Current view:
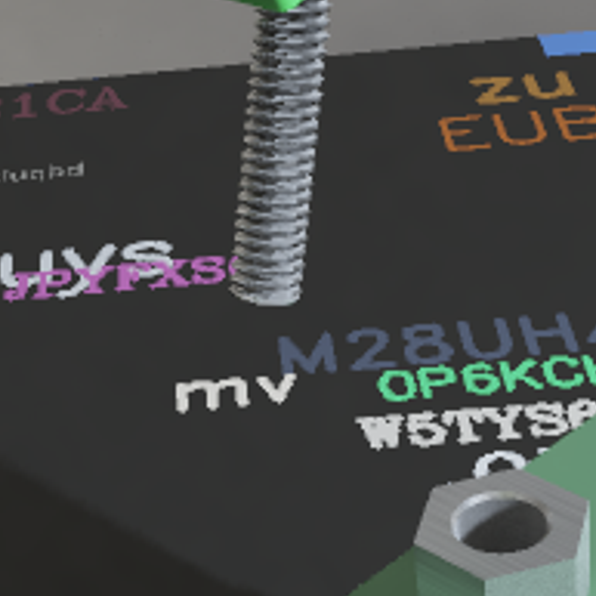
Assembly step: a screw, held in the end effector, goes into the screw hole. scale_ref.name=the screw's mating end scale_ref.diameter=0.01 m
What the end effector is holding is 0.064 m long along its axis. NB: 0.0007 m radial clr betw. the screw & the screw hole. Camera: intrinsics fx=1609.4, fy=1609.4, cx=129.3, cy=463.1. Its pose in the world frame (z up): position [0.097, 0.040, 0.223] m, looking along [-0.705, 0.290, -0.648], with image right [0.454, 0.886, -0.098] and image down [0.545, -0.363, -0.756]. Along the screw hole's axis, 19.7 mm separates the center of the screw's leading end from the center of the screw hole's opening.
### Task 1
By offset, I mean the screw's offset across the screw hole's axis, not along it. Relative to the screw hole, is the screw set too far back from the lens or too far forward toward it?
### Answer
Too far back from the lens, 29.7 mm.

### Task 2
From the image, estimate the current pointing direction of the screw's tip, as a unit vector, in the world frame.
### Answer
[0.17, -0.26, -0.95]

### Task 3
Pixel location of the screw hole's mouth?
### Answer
[501, 521]

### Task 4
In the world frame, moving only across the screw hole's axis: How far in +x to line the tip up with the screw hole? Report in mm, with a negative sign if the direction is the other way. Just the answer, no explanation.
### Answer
39.4

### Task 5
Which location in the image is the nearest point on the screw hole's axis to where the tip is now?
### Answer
[494, 393]

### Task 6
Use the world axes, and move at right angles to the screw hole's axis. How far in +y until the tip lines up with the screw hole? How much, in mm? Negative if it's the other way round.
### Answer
8.8

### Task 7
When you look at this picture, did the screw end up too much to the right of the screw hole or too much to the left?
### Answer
left

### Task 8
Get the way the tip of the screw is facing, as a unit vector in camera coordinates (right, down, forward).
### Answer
[-0.06, 0.91, 0.42]

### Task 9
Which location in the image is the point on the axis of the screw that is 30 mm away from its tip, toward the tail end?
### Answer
[286, 75]

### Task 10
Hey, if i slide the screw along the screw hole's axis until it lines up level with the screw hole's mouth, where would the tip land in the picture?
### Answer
[281, 412]

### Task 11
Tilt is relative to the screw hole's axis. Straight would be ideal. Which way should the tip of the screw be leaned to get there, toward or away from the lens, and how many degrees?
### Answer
Away from the lens, 12°

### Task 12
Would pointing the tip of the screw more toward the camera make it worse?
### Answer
Yes

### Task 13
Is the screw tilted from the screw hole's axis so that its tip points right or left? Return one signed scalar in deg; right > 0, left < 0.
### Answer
-12

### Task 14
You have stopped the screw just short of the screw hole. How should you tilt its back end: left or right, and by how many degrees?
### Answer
Left, 12°

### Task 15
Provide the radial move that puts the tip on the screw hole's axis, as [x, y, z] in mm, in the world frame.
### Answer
[39.4, 8.8, 4.8]

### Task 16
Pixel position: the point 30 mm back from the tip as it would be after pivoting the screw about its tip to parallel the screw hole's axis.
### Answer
[235, 91]

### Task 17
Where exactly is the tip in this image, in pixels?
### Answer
[264, 295]

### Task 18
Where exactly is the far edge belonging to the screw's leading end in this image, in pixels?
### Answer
[264, 284]

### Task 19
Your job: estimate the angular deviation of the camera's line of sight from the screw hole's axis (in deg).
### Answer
51 deg
